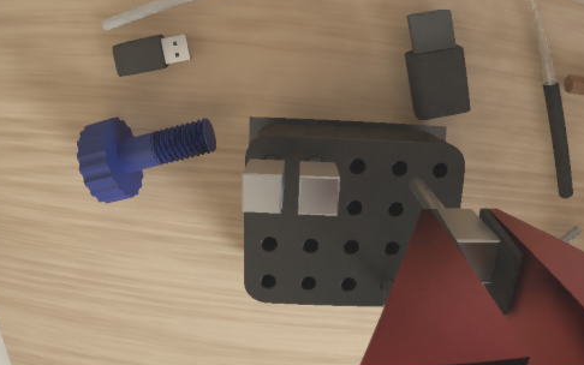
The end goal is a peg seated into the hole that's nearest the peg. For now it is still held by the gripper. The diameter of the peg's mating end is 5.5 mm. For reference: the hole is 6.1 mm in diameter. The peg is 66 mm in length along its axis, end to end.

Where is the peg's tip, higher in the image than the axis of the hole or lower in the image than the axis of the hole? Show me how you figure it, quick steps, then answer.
Tip at (416, 184), hole at (400, 168)
Gap along the axis ≈ 15.3 mm
Pushed straight in, it lands at (407, 175)
Its miss has a component of 6.8 px toward the bottom of the picture
Scale that way ≈ 2.46 px/mm
Offset = 6.8 / 2.46 = 2.8 mm
Answer: lower

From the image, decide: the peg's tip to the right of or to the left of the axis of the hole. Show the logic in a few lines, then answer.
Tip at (416, 184), hole at (400, 168)
Gap along the axis ≈ 15.3 mm
Pushed straight in, it lands at (407, 175)
Its miss has a component of 7.8 px to the right
Scale that way ≈ 2.43 px/mm
Offset = 7.8 / 2.43 = 3.2 mm
Answer: right

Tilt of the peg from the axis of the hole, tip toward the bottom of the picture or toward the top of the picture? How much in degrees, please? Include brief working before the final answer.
Tip at (416, 184)
50 mm back along its center line: (456, 237)
If it were straight, that would be at (457, 228)
The difference has a component of 9.8 px toward the bottom of the picture
At about 3.49 px/mm, that's 9.8 / 3.49 = 2.8 mm
Its tail end leans asin(2.8 / 50) = 3° that way, so its tip points toward the top of the picture
Answer: up, 3°

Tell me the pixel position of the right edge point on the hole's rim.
(407, 168)

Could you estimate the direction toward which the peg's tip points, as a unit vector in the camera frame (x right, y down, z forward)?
[0.02, -0.28, 0.96]

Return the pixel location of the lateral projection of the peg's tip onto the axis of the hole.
(408, 177)
